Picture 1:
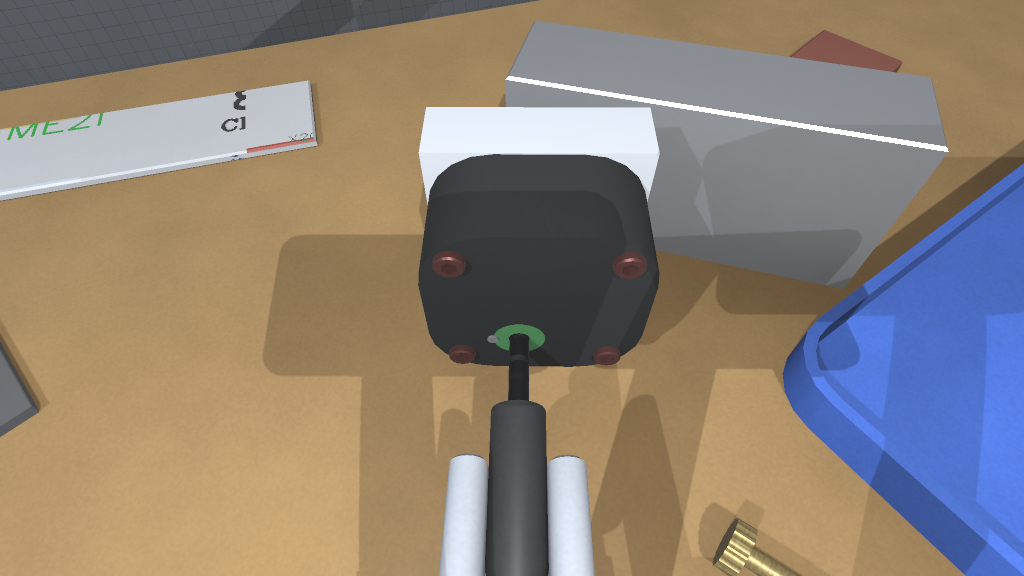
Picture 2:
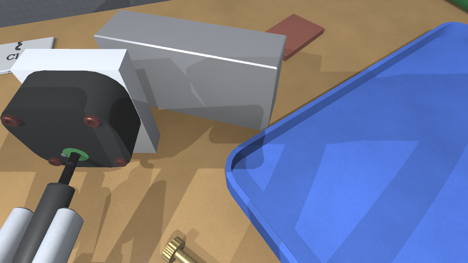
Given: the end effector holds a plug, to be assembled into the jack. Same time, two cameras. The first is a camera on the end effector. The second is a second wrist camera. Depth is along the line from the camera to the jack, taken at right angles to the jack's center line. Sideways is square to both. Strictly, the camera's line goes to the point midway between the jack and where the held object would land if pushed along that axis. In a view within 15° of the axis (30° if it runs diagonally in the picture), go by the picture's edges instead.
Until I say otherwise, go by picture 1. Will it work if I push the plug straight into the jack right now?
Yes. It's lined up and straight, so push it straight in.
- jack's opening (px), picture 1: [519, 338]
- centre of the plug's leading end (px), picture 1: [519, 339]
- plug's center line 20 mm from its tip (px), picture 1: [518, 446]
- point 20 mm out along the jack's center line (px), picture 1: [518, 446]
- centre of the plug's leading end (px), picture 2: [75, 154]
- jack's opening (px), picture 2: [75, 154]
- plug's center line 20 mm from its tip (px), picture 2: [54, 204]
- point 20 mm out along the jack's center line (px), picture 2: [54, 203]
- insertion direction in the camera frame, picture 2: [0.02, -0.81, 0.59]
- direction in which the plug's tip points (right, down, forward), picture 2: [0.02, -0.81, 0.59]
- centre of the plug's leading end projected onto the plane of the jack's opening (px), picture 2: [75, 154]
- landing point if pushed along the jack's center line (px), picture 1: [519, 338]
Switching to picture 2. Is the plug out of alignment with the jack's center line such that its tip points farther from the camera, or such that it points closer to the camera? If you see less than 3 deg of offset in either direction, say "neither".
neither
